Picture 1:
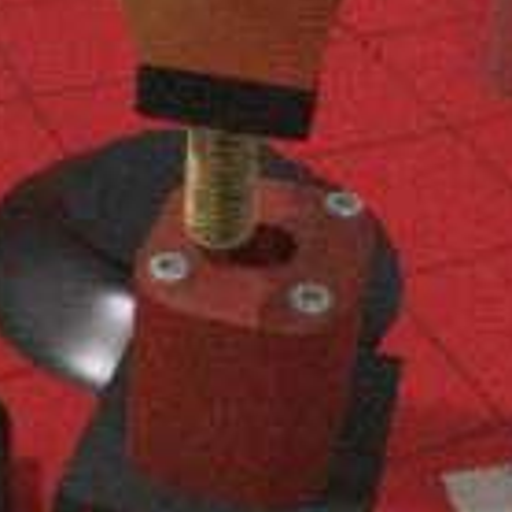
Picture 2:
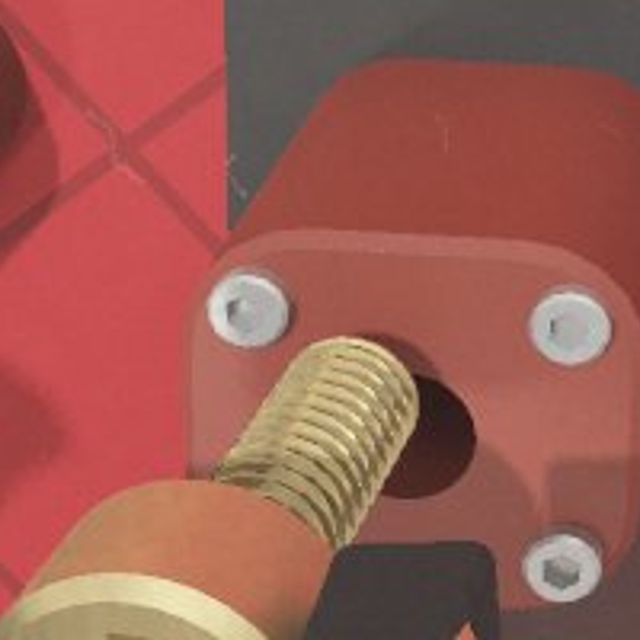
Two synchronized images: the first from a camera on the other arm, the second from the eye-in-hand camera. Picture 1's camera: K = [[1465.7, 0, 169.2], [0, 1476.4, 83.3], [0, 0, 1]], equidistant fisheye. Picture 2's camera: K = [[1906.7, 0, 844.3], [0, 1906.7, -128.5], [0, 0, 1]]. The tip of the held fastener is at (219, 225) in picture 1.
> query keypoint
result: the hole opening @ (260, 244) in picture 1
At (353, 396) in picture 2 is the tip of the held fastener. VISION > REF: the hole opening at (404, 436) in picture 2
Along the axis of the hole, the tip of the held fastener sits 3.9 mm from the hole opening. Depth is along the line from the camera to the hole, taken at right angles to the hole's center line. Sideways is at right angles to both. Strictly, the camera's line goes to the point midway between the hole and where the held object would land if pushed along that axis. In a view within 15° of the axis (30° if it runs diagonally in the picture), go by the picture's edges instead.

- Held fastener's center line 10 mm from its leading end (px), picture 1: (223, 169)
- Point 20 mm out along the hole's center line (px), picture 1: (273, 123)
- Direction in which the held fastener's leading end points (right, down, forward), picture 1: [-0.03, 0.80, 0.60]
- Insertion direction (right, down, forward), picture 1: [-0.05, 0.86, 0.52]
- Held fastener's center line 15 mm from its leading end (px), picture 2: (272, 522)
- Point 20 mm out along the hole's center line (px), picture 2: (337, 611)
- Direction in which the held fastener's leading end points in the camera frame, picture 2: [0.09, -0.26, 0.96]
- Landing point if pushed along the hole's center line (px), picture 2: (366, 367)
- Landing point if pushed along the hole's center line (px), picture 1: (217, 248)
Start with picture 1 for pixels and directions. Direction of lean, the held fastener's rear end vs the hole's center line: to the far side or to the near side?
Near side
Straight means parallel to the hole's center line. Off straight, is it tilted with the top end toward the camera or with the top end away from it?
Top toward
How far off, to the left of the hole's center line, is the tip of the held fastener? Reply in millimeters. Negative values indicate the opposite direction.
5.9
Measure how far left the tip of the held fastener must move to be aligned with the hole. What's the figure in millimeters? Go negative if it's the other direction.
-5.9
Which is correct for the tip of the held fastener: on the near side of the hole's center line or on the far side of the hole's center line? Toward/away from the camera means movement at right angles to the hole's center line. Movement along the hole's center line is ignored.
Near side
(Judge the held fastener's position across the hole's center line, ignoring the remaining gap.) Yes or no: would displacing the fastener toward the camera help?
No
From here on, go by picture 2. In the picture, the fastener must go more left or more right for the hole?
More right
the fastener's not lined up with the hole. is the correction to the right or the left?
to the right
